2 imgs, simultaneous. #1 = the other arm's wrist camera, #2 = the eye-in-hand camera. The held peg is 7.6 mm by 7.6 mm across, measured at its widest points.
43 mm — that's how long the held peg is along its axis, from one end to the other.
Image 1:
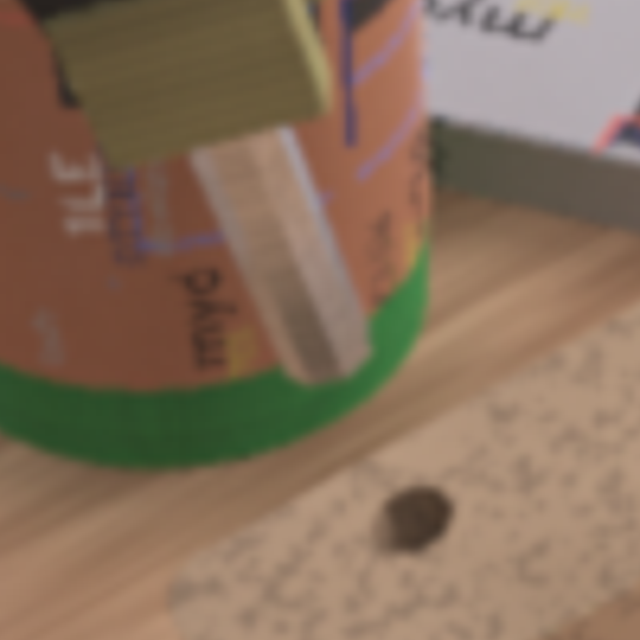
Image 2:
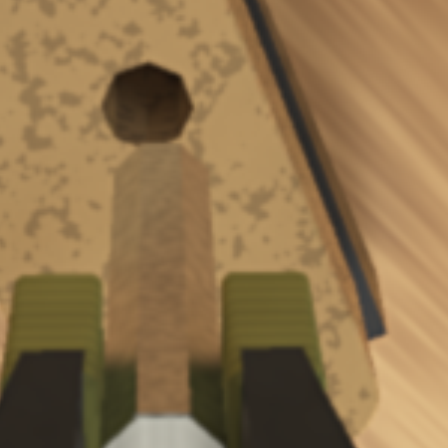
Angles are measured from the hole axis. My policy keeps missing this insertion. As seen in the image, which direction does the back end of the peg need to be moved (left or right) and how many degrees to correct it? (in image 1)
Left, 3 degrees
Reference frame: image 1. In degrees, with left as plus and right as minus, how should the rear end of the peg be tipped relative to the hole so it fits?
+3°
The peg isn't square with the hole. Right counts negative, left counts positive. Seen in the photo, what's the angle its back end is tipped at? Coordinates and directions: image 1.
-3°
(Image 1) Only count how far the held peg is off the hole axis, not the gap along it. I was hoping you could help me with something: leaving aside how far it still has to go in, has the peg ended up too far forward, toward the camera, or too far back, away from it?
back
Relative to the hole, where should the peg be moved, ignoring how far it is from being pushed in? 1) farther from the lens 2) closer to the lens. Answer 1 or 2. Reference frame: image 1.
2
